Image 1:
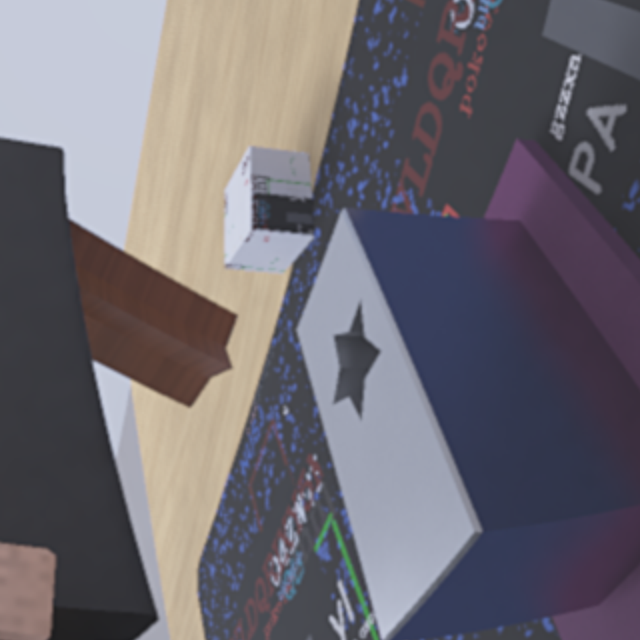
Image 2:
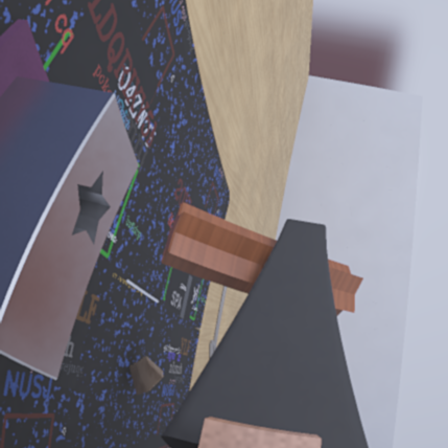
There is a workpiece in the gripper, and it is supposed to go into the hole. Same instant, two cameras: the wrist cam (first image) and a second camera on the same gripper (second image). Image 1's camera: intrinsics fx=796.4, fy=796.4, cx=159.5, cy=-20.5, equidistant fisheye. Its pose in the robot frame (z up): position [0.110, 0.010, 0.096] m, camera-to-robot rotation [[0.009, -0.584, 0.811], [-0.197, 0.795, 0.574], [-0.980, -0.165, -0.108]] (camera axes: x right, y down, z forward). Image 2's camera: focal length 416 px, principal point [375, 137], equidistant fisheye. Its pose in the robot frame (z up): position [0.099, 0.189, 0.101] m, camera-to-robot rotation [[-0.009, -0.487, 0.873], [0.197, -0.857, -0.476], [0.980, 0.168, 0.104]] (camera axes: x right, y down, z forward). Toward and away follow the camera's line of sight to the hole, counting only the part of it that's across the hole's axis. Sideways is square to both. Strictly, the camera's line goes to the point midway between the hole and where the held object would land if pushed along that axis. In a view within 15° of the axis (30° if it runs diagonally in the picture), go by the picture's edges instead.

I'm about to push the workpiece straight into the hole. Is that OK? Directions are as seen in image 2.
Not yet. Tilt the workpiece's tail end 9° toward the top of the picture and 25° nearer to the camera, pivoting on its leading end. Twist it 14° anticlockwise, as seen from its tail end. Then push it straight in.
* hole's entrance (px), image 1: [353, 362]
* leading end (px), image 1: [208, 359]
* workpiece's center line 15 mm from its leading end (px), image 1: [128, 317]
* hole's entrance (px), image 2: [91, 208]
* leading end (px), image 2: [171, 231]
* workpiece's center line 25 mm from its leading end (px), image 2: [263, 266]
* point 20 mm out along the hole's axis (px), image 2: [158, 226]
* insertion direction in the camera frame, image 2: [-0.98, -0.17, -0.10]
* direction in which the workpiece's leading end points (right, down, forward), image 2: [-0.80, -0.42, -0.44]
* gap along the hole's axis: 23.8 mm
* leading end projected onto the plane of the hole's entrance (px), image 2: [90, 210]
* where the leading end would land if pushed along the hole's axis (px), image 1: [353, 367]
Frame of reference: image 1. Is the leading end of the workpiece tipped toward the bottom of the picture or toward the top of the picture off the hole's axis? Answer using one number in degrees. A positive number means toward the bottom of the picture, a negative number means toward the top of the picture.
20
